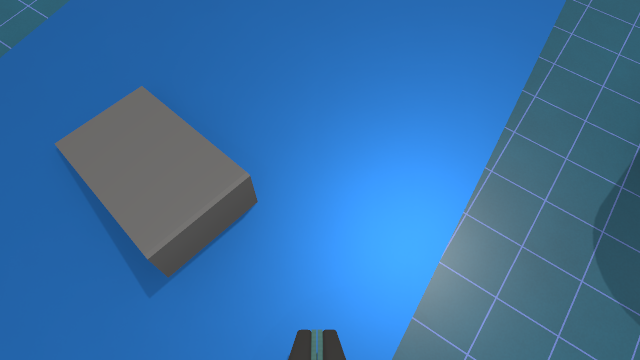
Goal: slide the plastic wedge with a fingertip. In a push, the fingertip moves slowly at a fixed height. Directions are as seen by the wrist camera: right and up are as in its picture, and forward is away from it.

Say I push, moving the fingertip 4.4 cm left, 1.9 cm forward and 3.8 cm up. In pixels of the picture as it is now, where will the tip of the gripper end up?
(197, 213)

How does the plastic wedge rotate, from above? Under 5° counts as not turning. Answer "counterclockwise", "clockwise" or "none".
none

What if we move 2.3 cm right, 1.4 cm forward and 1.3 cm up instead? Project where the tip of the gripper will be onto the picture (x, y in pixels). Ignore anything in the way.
(382, 286)

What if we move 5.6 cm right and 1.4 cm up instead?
(493, 292)

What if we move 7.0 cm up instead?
(317, 118)

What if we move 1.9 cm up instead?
(317, 276)
